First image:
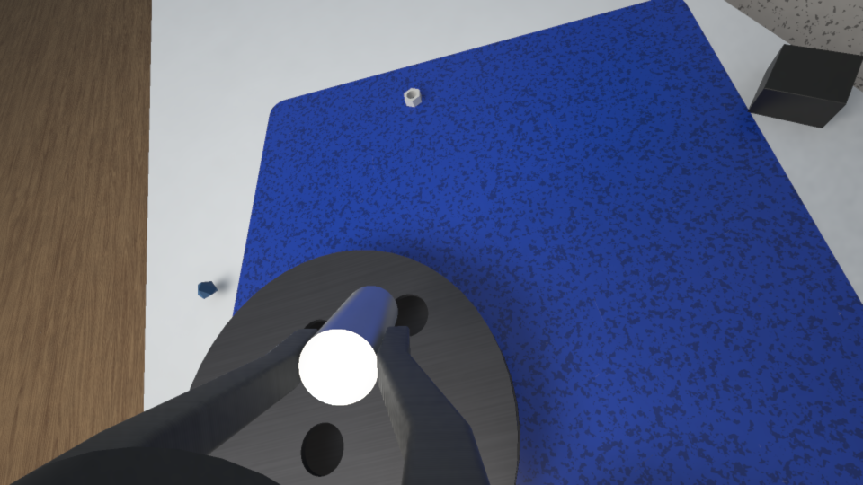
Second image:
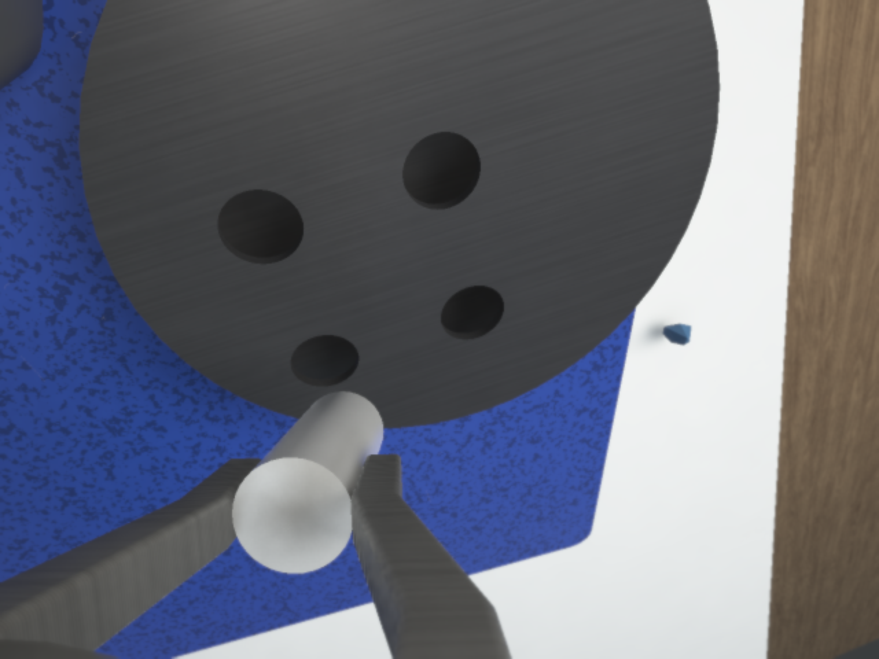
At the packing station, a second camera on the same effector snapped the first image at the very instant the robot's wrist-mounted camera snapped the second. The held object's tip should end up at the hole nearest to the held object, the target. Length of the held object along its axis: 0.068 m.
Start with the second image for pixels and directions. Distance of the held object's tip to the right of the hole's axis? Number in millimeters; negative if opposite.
3.2
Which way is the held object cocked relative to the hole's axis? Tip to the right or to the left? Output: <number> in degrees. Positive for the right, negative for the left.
13
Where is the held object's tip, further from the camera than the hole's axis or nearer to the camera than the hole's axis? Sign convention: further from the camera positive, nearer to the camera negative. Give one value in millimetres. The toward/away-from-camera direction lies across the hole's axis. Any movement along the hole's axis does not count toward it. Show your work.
The second image: tip at (343, 430), hole at (325, 361)
The first image: tip at (371, 311), hole at (407, 315)
Let g be the gap along the axis, d the offset away from the second image's camera, and s the offset to the right in the second image
s ≈ 3.2 mm
In the second image it looks 25.5 mm out along the axis: 0.65 g + 0.76 d - 0.01 s = 25.5
In the first image it looks 10.1 mm across the axis (down is positive): -0.81 d + 0.59 s = 10.1
Solving: g = 51.1 mm, d = -10.1 mm
=> -10.1
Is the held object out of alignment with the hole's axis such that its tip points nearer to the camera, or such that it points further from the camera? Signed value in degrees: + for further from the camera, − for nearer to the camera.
32
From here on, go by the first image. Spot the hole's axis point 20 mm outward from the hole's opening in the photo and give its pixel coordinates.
(397, 307)
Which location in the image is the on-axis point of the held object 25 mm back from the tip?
(362, 327)
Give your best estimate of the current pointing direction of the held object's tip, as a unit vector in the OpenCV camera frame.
[0.00, -0.12, 0.99]
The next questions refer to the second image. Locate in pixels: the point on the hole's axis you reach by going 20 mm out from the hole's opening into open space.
(329, 392)
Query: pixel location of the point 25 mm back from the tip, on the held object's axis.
(329, 454)
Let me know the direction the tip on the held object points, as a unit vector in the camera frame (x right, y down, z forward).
[0.00, -0.12, 0.99]
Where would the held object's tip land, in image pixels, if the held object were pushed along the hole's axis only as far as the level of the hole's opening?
(330, 342)
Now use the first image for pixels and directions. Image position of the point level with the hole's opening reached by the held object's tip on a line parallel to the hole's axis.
(402, 330)
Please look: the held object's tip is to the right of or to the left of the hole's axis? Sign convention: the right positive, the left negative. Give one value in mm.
-3.4
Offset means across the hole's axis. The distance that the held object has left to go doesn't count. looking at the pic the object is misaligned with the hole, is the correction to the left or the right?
to the right
